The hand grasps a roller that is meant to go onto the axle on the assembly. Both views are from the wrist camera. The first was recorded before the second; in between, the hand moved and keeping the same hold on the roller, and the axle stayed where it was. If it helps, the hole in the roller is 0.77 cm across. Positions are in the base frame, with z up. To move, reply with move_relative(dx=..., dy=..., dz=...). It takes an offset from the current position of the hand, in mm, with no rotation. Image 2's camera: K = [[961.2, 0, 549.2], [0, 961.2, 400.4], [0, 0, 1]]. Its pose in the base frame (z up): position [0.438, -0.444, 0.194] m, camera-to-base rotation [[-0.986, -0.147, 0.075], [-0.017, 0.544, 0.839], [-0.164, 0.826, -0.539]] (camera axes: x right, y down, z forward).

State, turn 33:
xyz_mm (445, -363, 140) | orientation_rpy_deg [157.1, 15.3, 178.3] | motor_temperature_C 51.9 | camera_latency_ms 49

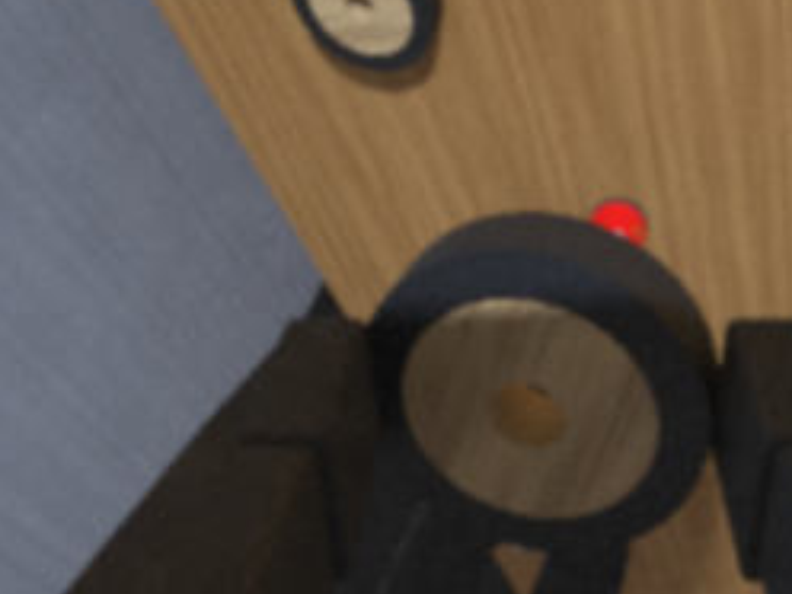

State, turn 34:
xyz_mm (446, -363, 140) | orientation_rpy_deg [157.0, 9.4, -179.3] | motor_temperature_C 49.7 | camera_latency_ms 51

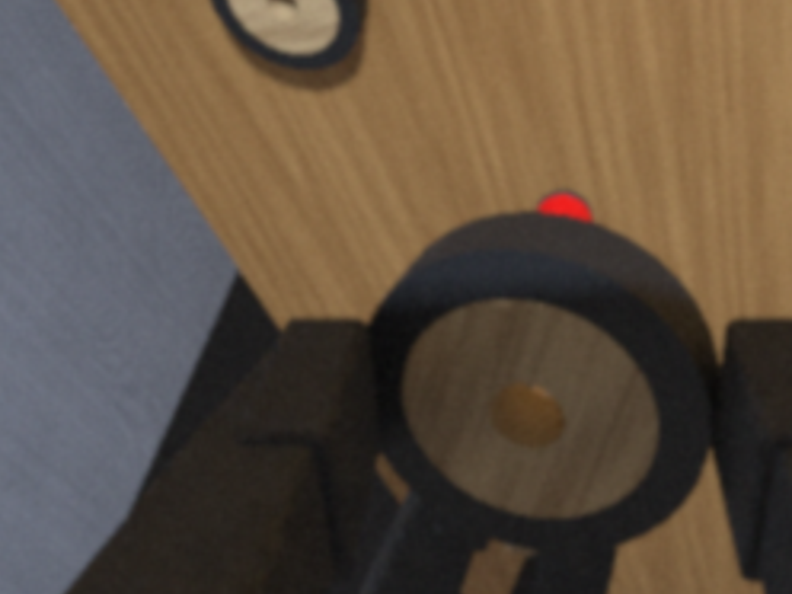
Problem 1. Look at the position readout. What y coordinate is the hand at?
-363 mm

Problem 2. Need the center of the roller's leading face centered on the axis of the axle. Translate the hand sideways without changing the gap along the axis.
move_relative(dx=1, dy=28, dz=12)

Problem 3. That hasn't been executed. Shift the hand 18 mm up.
move_relative(dx=0, dy=0, dz=18)
